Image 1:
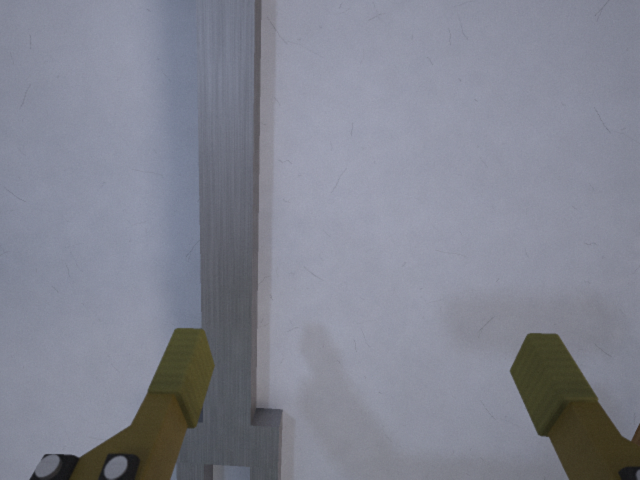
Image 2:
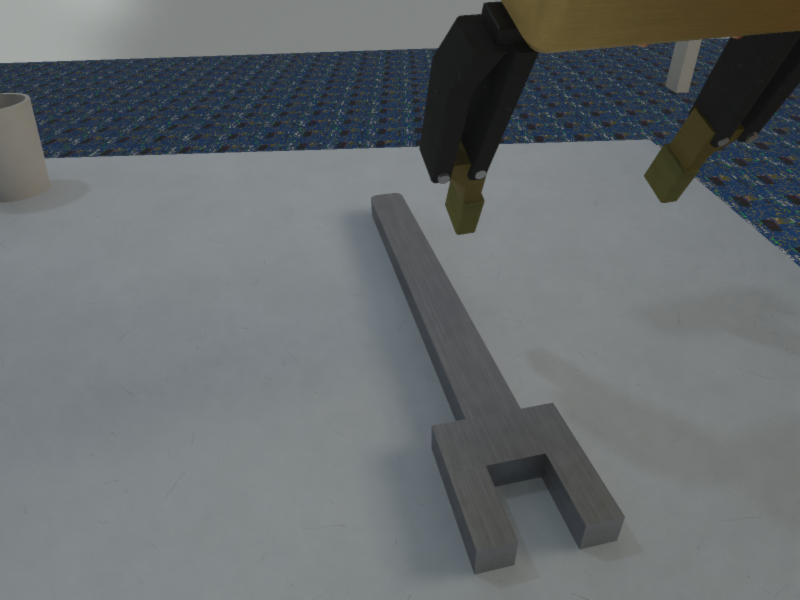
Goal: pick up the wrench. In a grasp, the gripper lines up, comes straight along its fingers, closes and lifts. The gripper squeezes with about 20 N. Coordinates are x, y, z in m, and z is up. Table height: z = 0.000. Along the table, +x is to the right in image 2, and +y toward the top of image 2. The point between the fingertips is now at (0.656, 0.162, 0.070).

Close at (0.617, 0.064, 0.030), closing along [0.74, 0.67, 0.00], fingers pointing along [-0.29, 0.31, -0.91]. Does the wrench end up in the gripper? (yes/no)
no
